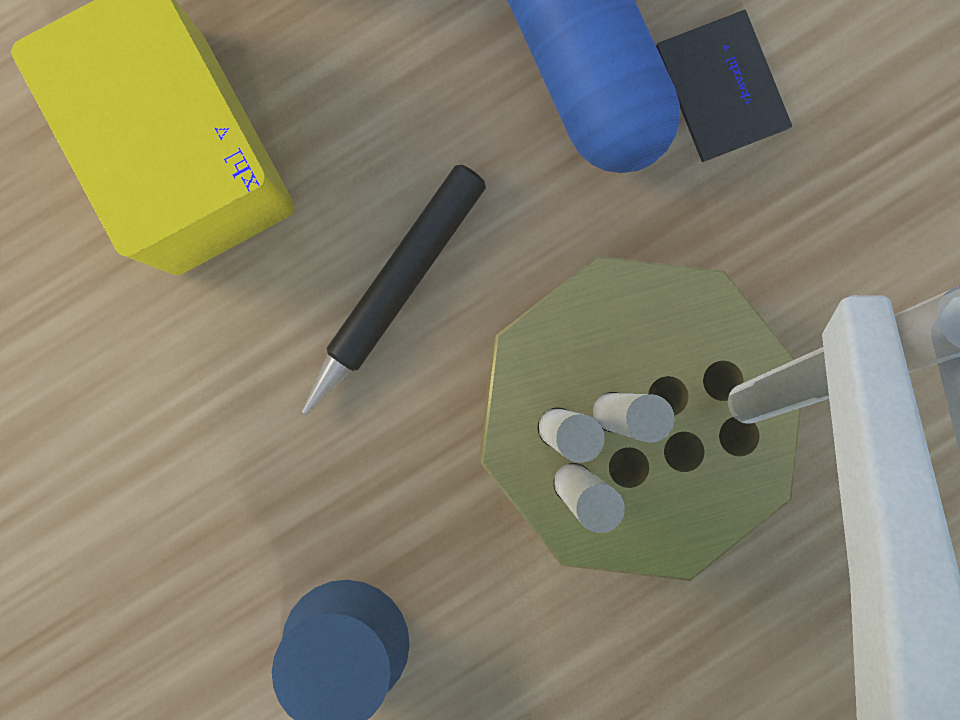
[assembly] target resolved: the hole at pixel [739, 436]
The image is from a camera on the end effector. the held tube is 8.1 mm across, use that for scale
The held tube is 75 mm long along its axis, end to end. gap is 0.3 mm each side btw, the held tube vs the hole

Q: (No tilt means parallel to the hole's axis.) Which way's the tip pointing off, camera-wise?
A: Toward the camera.
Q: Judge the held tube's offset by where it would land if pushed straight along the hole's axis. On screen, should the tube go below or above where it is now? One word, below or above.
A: below
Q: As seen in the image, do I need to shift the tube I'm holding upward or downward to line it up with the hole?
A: downward
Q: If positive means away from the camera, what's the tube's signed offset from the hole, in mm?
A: -3 mm
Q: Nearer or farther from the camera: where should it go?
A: farther
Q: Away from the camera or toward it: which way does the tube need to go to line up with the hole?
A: away
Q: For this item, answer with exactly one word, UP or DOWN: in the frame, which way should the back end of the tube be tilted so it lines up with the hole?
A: DOWN
